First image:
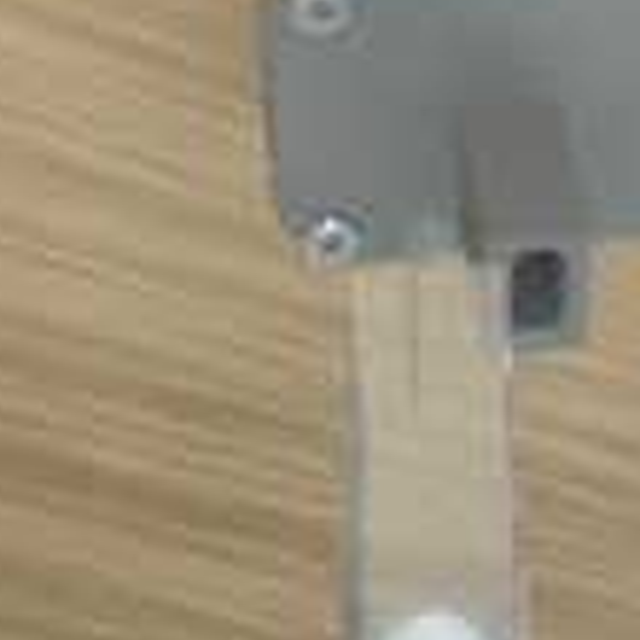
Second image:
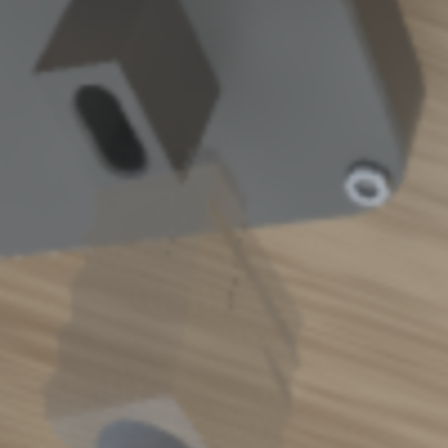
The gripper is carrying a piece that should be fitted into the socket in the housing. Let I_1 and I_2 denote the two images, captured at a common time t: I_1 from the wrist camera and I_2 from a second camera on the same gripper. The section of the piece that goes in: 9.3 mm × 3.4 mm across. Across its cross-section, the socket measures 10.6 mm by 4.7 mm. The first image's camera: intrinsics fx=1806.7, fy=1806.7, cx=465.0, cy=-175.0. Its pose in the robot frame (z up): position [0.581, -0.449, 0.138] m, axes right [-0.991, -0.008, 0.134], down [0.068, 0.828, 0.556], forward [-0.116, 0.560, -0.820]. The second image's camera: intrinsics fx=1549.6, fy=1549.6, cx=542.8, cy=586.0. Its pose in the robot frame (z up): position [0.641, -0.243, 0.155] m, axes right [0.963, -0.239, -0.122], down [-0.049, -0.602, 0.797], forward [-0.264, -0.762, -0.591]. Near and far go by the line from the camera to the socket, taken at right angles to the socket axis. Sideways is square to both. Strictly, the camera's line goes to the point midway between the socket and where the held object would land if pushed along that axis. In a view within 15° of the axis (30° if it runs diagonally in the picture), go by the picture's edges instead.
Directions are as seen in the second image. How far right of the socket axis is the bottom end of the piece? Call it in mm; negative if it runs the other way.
11.5

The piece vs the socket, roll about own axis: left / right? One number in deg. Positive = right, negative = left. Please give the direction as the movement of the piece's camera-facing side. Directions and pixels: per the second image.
-2.0

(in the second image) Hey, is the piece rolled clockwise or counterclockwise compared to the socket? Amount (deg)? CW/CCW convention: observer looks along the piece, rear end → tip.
2.0 deg counterclockwise

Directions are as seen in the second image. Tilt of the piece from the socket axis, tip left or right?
left

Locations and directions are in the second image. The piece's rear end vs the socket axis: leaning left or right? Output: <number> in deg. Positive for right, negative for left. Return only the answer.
6.6

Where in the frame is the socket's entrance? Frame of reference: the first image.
(536, 295)

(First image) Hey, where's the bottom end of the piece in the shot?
(432, 255)

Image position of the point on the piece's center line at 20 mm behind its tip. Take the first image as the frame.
(434, 445)

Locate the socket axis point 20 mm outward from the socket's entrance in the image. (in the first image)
(578, 488)

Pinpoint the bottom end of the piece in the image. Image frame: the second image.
(218, 179)

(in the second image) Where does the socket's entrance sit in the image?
(109, 132)

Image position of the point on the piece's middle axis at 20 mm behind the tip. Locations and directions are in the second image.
(193, 317)

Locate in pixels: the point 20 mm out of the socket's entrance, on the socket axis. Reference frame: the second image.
(47, 265)

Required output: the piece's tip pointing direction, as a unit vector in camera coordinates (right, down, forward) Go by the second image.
[0.00, -0.81, 0.58]

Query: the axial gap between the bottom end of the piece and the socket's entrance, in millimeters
0.5

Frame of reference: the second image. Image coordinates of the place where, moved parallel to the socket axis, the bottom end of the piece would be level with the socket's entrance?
(219, 176)

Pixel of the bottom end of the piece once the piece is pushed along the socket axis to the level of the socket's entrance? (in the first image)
(432, 251)

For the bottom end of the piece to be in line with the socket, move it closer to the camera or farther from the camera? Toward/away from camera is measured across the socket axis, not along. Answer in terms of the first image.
farther
